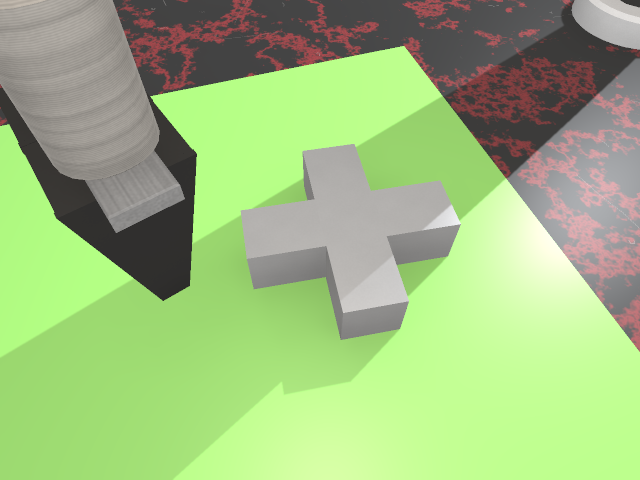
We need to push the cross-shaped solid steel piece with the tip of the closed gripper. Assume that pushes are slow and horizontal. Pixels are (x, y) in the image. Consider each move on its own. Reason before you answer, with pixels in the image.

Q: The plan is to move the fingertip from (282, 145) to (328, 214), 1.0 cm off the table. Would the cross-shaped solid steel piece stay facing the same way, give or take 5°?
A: Center of mass: (348, 234)
Looking along the push, its line passes 0.1 cm right of the center of mass.
That leaves almost no lever to turn it.
Answer: Yes

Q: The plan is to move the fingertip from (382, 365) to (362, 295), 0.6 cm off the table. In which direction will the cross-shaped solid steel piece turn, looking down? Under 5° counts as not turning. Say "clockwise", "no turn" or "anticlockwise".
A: Center of mass: (348, 234)
The line of the push goes through the center of mass.
That leaves almost no lever to turn it.
Answer: no turn

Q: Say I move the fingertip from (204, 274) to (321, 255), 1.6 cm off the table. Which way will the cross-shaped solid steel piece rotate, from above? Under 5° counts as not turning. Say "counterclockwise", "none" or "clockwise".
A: Center of mass: (348, 234)
Looking along the push, its line passes 1.1 cm right of the center of mass.
Pushing on the right turns it counterclockwise.
Answer: counterclockwise
